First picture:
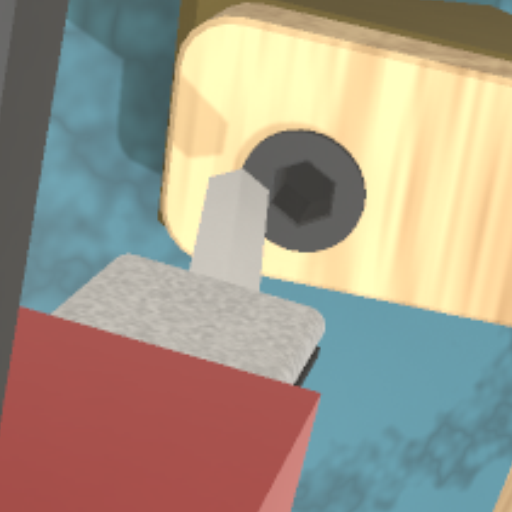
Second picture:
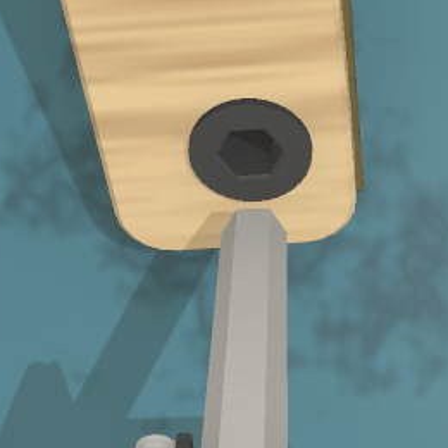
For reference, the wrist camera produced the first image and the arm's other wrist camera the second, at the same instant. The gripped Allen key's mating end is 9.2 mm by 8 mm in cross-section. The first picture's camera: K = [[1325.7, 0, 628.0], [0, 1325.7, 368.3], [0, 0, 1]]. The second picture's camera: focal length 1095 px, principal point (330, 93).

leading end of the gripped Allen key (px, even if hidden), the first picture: (236, 198)
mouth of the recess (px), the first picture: (301, 193)
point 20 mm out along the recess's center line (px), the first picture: (273, 235)
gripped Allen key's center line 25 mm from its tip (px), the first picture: (225, 270)
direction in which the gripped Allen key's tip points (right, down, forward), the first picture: [-0.20, -0.46, 0.86]
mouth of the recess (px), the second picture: (250, 154)
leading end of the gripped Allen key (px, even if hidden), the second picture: (254, 230)
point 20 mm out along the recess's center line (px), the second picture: (242, 250)
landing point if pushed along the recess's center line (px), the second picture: (256, 194)
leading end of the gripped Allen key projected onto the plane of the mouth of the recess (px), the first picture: (248, 182)
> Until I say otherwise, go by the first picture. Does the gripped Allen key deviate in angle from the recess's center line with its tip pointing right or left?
left
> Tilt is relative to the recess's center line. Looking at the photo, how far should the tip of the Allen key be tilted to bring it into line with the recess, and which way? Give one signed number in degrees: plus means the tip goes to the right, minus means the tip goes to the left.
9.0°
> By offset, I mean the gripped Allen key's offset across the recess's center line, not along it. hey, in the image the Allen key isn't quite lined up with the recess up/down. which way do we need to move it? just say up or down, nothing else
down
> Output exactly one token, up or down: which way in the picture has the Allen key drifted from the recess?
up
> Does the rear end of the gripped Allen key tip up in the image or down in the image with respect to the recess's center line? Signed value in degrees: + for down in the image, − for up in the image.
4.8
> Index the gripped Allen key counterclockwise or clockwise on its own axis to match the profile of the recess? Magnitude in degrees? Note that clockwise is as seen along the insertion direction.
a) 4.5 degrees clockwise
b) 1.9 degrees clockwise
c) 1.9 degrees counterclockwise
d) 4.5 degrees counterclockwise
d
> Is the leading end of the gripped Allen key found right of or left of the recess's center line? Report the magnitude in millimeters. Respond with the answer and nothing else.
left, 7.3 mm
